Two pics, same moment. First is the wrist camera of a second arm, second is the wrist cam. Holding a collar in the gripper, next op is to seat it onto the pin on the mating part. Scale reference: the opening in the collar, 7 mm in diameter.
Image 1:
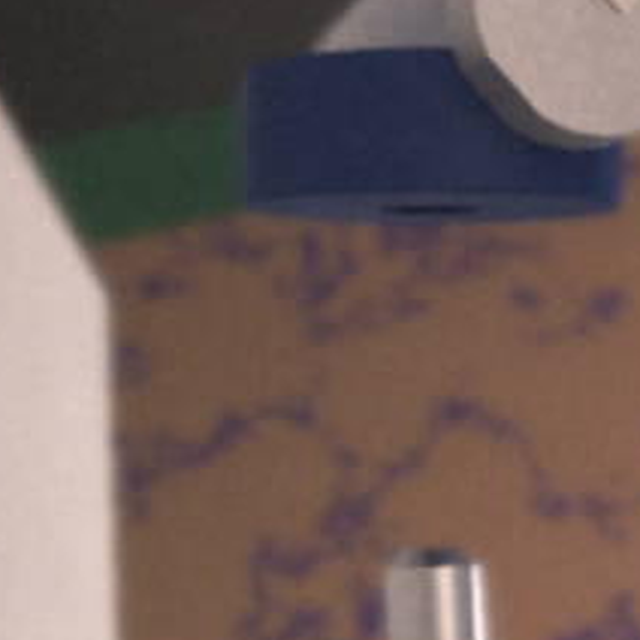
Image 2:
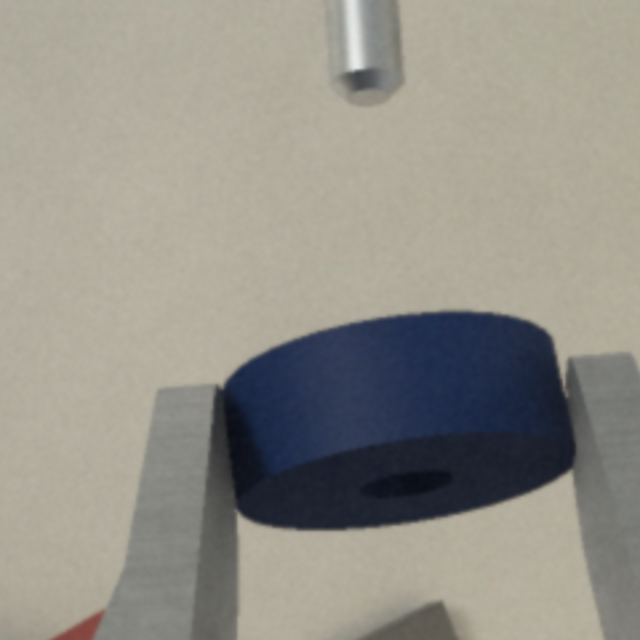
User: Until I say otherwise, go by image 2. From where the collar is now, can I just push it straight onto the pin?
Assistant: Not yet. Tilt the collar's back end 6° left and 2° away from the camera, pivoting on its leading end. Move the collar 1.2 mm away from the camera. Then guide it straight on.
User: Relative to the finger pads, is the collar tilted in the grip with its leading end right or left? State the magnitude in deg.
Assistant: left, 5°
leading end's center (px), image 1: (429, 209)
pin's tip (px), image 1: (430, 548)
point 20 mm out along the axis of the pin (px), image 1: (414, 246)
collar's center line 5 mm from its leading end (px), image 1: (431, 133)
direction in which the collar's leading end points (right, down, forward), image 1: [-0.01, 1.00, 0.07]
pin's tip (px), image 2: (368, 98)
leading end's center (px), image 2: (386, 369)
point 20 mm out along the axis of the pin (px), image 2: (385, 341)
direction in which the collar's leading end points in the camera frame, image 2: [-0.12, -0.87, 0.47]
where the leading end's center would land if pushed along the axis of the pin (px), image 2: (367, 92)
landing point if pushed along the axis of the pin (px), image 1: (447, 547)
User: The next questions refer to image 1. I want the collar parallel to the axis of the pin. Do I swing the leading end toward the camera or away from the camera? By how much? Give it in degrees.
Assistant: toward, 5°
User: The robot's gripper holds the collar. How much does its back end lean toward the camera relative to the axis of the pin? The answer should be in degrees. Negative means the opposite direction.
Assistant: 5
